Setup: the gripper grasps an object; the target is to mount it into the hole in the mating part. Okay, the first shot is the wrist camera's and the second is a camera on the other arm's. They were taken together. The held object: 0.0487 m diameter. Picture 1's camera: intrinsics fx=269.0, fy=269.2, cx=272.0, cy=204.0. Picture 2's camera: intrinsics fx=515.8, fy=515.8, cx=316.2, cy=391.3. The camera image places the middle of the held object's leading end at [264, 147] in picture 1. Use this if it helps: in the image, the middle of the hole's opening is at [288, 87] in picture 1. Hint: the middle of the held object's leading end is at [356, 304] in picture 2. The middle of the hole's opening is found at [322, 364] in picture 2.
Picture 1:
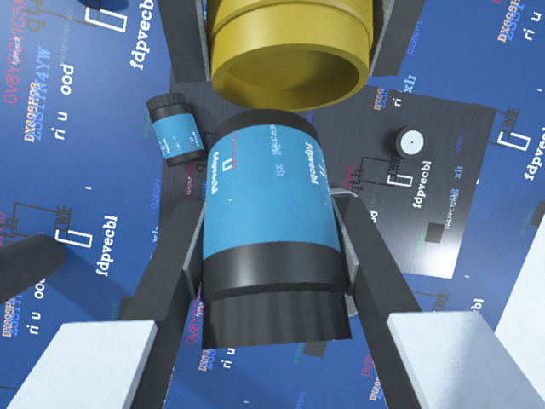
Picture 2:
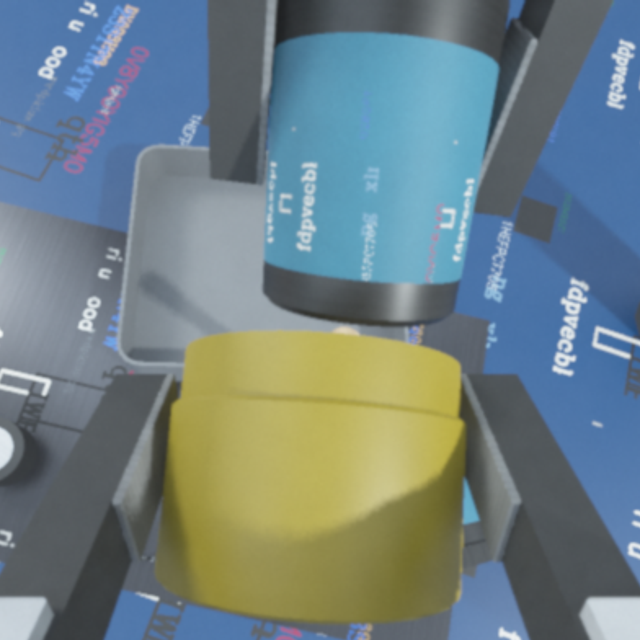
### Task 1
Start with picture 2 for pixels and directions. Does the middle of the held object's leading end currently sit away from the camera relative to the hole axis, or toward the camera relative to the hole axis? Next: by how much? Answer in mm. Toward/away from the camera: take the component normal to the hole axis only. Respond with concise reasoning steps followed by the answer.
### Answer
Picture 2: leading end at [356, 304], hole at [322, 364]
Picture 1: leading end at [264, 147], hole at [288, 87]
Let g be the gap along the axis, d the offset away from picture 2's camera, and s the offset to the right in picture 2
s ≈ 7.1 mm
In picture 2 it looks 15.8 mm out along the axis: 0.98 g - 0.18 d + 0.01 s = 15.8
In picture 1 it looks 24.3 mm out along the axis: 0.92 g + 0.37 d - 0.09 s = 24.3
Solving: g = 19.5 mm, d = 18.9 mm
So: away, 18.9 mm
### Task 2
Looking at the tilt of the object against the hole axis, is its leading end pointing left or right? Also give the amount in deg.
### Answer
left, 2 degrees
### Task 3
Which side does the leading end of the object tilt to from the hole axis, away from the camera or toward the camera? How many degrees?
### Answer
away, 28 degrees
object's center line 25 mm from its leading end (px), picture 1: [267, 196]
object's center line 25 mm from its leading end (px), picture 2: [368, 201]
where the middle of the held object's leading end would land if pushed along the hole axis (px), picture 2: [352, 379]
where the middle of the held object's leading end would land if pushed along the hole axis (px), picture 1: [263, 103]
